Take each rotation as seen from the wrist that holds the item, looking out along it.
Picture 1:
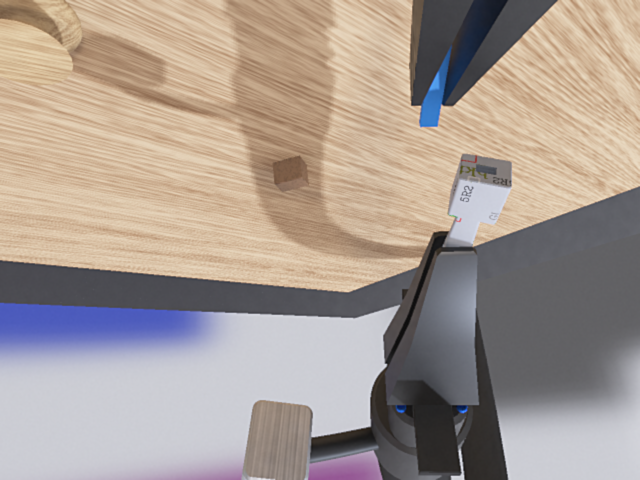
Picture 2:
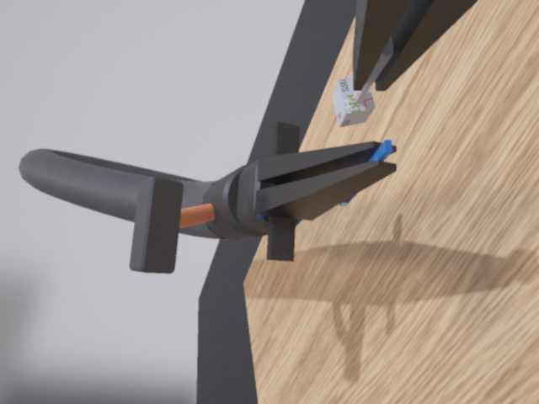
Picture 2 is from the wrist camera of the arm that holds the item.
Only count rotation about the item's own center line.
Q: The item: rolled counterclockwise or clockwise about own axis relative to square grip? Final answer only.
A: counterclockwise
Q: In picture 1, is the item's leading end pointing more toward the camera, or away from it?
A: toward
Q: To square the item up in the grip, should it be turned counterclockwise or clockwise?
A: clockwise
